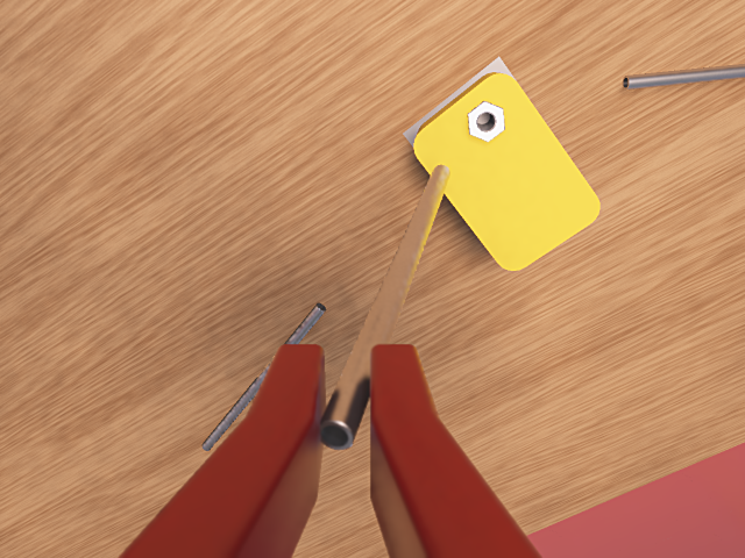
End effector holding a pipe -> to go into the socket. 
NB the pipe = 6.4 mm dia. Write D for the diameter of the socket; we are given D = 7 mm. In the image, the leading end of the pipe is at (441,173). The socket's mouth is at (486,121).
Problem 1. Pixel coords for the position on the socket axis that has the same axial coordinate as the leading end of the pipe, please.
(494,132)

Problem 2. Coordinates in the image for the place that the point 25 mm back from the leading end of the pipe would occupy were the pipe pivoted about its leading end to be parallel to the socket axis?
(441,187)

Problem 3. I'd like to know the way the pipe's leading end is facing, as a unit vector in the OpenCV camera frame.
[0.23, -0.47, 0.85]

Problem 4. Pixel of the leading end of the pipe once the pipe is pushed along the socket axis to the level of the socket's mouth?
(441,156)

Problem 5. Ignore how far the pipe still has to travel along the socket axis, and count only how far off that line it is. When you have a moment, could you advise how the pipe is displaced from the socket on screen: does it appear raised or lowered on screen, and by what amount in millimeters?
Lowered, 14.3 mm

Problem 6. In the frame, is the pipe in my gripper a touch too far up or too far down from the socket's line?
down

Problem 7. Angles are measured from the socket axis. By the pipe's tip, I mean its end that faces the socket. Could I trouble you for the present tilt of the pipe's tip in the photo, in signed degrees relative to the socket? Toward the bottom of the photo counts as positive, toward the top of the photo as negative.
-9°

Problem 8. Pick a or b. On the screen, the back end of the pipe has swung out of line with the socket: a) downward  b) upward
a

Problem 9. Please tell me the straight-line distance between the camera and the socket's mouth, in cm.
25.4 cm

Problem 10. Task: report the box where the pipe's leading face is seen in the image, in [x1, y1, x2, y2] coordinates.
[432, 164, 450, 182]

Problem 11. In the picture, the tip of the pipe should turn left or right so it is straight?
left

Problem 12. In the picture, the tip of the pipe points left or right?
right

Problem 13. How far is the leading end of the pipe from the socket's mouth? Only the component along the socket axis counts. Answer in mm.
Can't tell exactly from nearly end-on: roughly 19 to 46 mm. A side view would help.

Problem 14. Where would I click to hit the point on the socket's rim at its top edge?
(487,112)

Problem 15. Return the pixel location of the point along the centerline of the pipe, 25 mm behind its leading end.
(431,198)
